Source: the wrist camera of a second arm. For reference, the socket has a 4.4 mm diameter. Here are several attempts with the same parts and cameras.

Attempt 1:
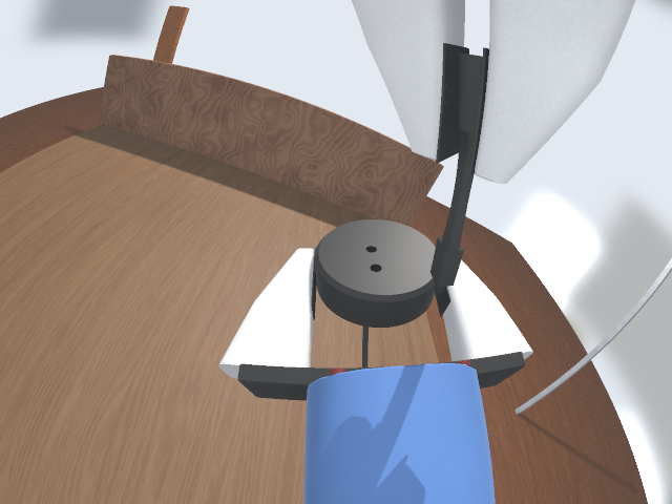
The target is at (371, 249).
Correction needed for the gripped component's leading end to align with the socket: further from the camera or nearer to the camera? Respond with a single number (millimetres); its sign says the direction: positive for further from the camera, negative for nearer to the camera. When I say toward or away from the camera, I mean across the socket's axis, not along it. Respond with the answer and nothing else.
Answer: 16.7
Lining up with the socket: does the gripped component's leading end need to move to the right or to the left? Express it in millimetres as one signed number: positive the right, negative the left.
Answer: -27.7
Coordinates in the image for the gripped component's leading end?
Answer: (438, 289)
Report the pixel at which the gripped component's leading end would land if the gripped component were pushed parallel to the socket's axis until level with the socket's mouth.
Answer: (438, 290)

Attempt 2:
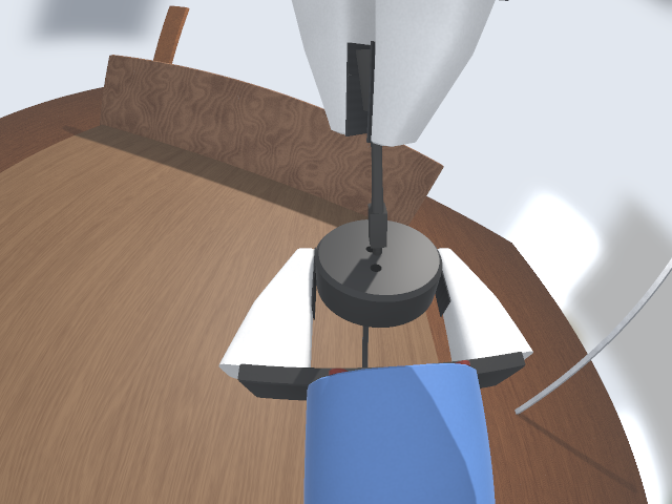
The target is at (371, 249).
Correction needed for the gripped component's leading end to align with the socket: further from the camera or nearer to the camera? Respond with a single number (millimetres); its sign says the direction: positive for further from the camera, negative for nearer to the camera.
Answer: 2.3
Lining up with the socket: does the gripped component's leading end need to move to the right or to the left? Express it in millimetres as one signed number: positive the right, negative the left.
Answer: -2.5
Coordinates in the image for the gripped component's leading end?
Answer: (377, 252)
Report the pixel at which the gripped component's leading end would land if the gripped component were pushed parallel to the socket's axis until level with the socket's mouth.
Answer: (377, 253)

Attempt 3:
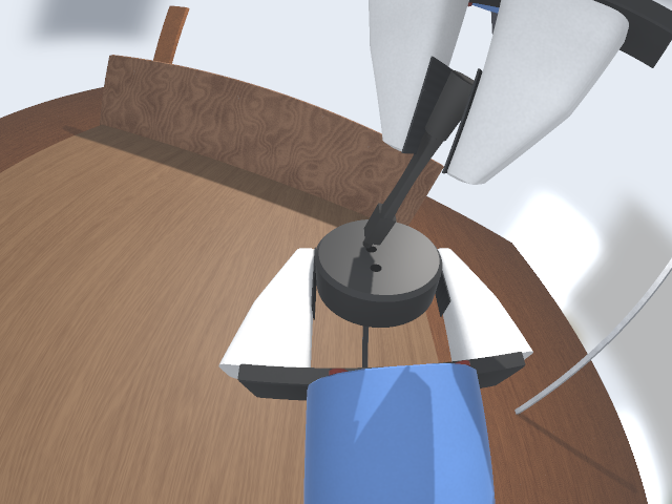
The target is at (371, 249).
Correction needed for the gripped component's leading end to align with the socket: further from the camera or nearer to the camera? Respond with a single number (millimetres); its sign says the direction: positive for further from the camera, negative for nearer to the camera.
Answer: -1.8
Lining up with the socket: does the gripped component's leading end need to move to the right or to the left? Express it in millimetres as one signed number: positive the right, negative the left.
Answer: 2.0
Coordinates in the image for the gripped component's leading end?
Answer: (366, 244)
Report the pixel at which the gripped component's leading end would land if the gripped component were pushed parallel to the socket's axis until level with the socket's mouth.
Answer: (366, 246)

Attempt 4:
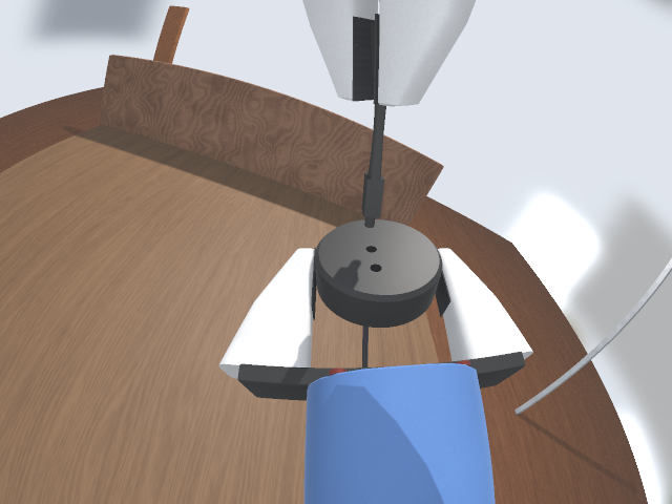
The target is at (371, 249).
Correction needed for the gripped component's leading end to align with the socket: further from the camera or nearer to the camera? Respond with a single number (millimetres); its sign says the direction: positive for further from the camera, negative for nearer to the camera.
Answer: -2.3
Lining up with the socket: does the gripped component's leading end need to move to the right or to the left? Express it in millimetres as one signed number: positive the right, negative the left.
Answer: 1.5
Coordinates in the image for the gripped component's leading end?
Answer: (369, 225)
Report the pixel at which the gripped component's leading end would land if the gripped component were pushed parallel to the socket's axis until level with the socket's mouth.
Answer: (368, 245)
